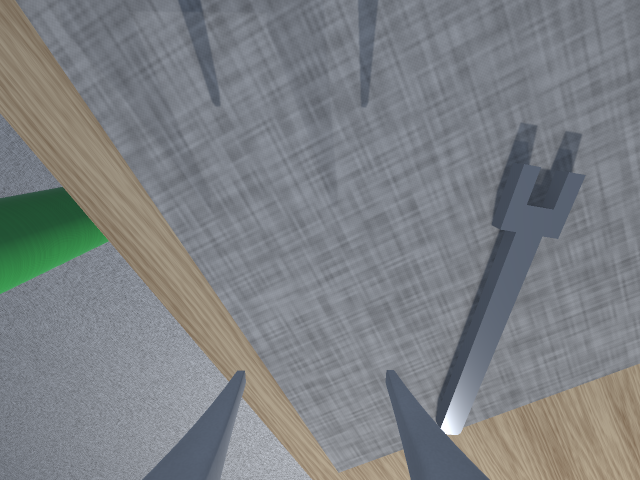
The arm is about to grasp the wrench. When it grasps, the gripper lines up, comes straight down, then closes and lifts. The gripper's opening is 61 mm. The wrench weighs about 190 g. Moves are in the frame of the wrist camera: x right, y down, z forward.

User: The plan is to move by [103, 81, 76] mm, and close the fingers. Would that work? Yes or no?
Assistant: No
